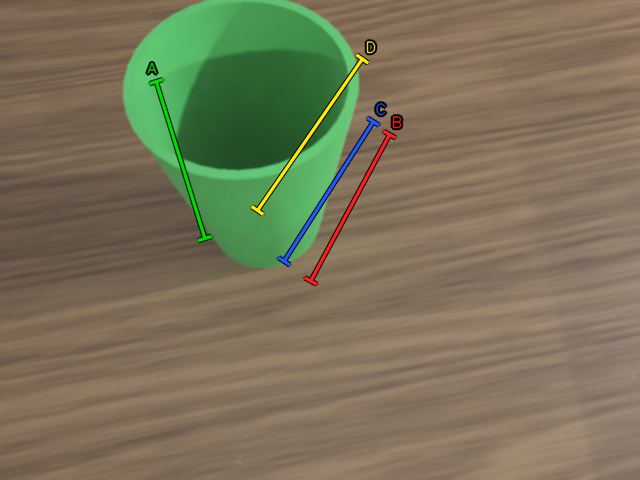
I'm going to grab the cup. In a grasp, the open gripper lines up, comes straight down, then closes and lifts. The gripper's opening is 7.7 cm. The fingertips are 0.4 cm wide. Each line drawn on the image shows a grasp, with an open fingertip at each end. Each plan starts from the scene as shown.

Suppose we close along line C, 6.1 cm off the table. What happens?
It slips out as the fingers close.

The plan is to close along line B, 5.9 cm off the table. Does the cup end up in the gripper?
No
